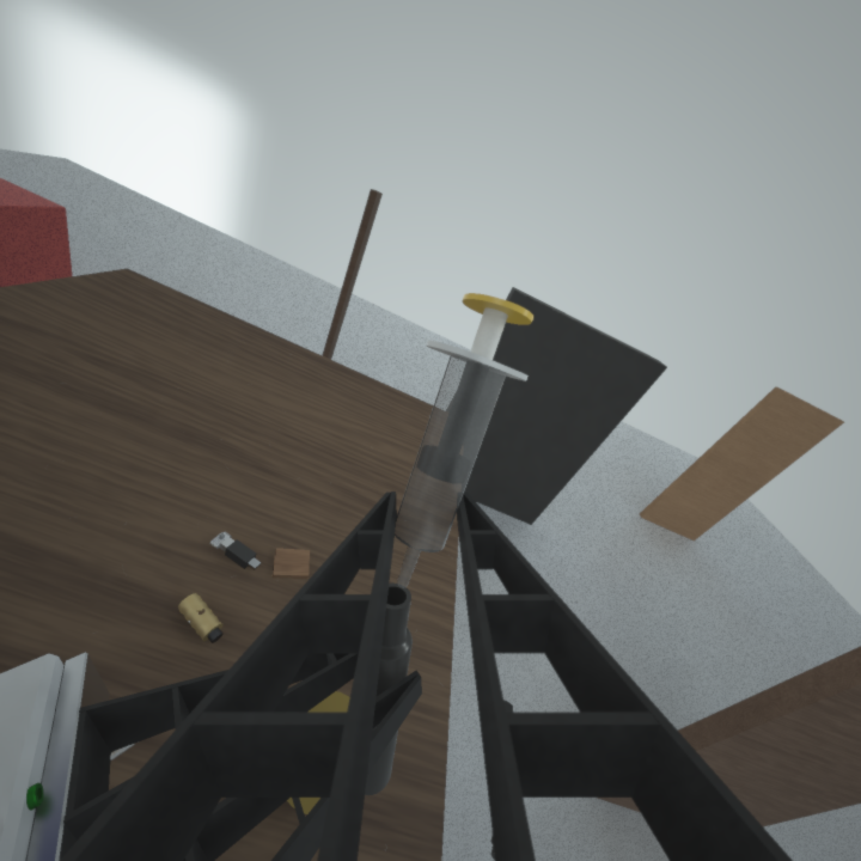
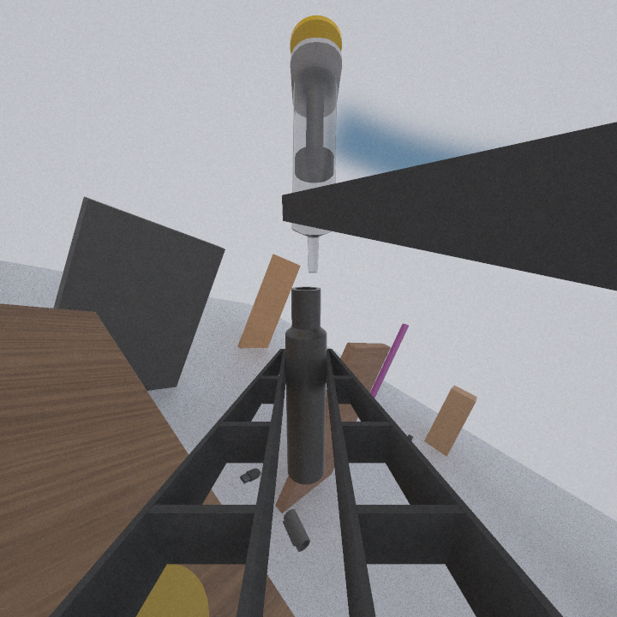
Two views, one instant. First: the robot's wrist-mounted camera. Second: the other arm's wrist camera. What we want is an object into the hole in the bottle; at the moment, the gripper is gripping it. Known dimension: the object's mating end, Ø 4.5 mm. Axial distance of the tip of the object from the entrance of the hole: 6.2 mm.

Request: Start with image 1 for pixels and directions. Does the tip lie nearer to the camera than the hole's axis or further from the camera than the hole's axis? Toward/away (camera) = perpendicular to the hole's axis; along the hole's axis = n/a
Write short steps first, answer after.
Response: Image 1: tip at (402, 584), hole at (393, 595)
Image 2: tip at (312, 272), hole at (306, 288)
Let g be the gap along the axis, d the offset away from image 1's camera, and s the offset to the right in image 1
s ≈ 2.1 mm
In image 1 it looks 3.5 mm out along the axis: 0.75 g + 0.66 d - 0.01 s = 3.5
In image 2 it looks 6.2 mm out along the axis: 0.99 g + 0.08 d + 0.11 s = 6.2
Solving: g = 6.2 mm, d = -1.7 mm
=> Nearer
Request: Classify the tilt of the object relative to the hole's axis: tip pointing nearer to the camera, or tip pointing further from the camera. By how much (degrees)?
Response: 7 degrees nearer
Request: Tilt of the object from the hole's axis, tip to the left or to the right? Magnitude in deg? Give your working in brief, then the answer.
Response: Tip at (402, 584)
50 mm back along its center line: (453, 436)
If it were straight, that would be at (423, 434)
The difference has a component of 30.7 px to the right
At about 3.5 px/mm, that's 30.7 / 3.5 = 8.8 mm
Its rear end leans asin(8.8 / 50) = 10° that way, so its tip points to the left
=> 10 degrees left
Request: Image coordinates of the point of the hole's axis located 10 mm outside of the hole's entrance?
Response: (397, 569)
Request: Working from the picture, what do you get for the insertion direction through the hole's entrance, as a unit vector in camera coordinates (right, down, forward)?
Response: [-0.14, 0.95, 0.28]
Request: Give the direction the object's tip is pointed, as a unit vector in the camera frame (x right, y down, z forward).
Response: [-0.31, 0.94, 0.16]
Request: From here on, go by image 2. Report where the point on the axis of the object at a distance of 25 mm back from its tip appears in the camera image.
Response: (313, 207)
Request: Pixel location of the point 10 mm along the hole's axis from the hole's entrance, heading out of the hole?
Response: (306, 262)
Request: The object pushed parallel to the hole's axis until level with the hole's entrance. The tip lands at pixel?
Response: (312, 288)
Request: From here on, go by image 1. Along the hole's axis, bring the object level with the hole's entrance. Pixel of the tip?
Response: (399, 600)
